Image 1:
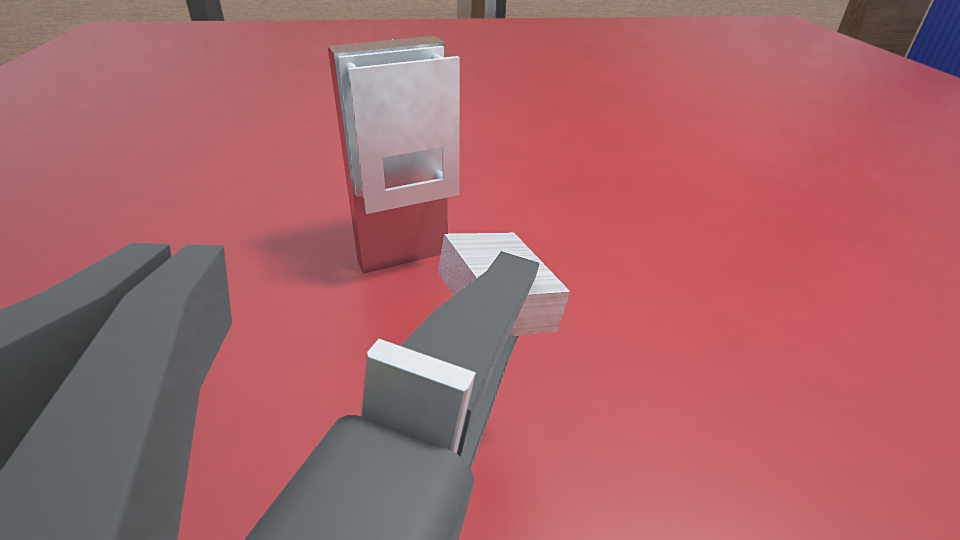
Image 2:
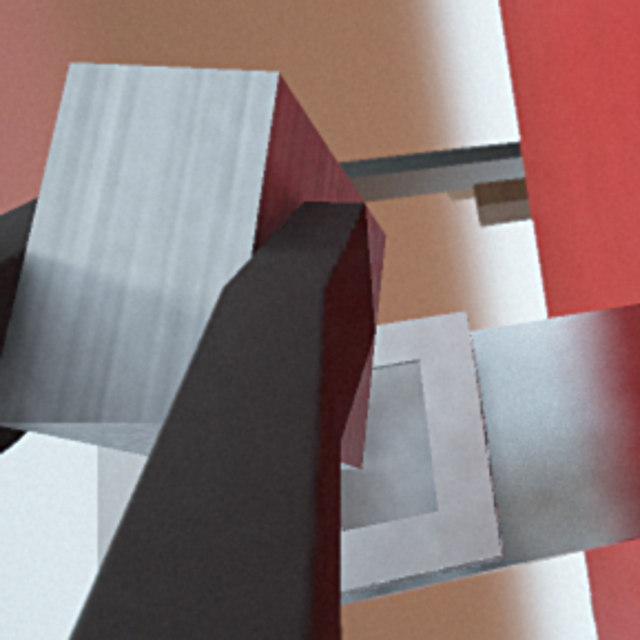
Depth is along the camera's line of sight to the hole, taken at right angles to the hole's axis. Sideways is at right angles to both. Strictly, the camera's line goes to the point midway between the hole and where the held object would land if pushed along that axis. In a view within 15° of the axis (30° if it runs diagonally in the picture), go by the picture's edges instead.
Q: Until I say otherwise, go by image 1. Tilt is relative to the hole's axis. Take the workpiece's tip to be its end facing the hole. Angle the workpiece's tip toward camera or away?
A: toward
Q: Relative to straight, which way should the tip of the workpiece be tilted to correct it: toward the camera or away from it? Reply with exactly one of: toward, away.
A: toward
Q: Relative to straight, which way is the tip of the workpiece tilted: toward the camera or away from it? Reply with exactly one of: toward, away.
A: away
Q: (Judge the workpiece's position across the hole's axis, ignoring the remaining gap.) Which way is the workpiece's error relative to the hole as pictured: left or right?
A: Left
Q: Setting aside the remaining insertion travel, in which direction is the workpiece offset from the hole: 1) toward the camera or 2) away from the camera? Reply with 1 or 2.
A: 2
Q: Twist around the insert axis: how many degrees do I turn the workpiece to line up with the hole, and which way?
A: 12°, counterclockwise
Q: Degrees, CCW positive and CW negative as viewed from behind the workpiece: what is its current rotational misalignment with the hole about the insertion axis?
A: -12°
